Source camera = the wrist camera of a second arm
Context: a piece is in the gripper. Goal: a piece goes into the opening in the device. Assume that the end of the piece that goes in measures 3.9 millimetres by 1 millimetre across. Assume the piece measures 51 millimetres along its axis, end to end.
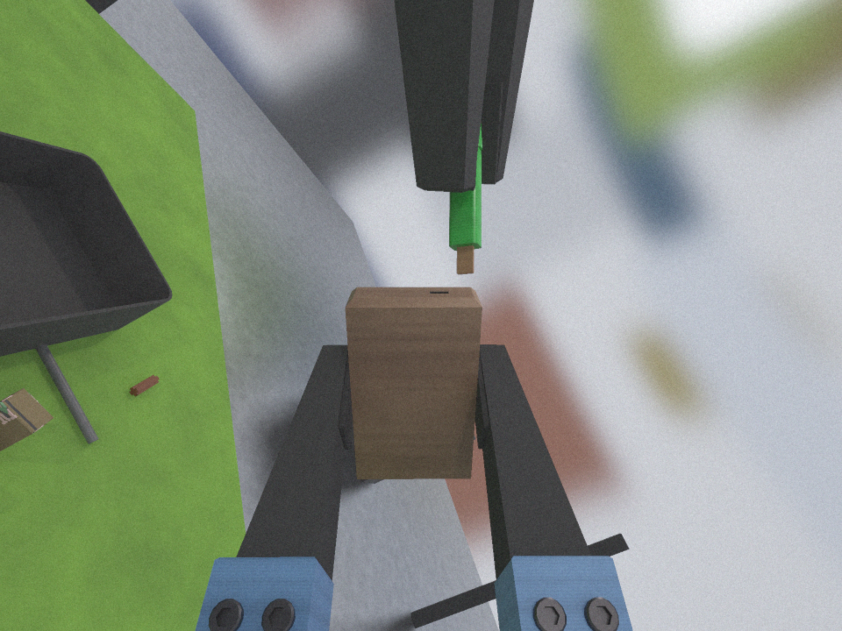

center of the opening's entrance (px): (439, 292)
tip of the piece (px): (465, 273)
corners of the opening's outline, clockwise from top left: (430, 291), (447, 291), (448, 293), (430, 293)
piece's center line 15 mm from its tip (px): (465, 211)
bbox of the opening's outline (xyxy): [430, 291, 448, 293]
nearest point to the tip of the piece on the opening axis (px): (439, 276)
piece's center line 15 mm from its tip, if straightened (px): (468, 207)
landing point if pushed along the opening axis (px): (464, 289)

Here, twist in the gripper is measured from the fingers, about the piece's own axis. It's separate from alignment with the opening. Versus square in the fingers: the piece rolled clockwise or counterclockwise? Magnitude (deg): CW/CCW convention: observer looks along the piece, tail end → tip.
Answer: Can't tell exactly from this view: somewhere between 19° clockwise and 9° counterclockwise. A closer look or another angle would help.

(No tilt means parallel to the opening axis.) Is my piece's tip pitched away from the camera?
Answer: No.

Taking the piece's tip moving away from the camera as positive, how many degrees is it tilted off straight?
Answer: -30°

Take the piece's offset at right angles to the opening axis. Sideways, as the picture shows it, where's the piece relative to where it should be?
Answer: Too far right

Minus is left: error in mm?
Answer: 6 mm

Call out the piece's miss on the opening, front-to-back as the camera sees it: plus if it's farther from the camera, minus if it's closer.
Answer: +2 mm

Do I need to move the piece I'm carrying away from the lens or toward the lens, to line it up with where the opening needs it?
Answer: I need to move it toward the lens.

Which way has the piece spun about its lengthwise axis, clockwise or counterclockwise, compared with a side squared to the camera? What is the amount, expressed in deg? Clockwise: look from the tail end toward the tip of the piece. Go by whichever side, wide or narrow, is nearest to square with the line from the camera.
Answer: Hard to tell from this view: probably between 31° clockwise and 3° clockwise. A closer look or another angle would help.

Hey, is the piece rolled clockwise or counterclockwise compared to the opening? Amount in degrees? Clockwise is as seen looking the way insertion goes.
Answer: Can't tell exactly from this view: probably between 30° clockwise and 2° clockwise. A closer look or another angle would help.

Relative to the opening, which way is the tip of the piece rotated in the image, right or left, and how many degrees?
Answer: Right, 2 degrees
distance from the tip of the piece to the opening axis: 0.006 m
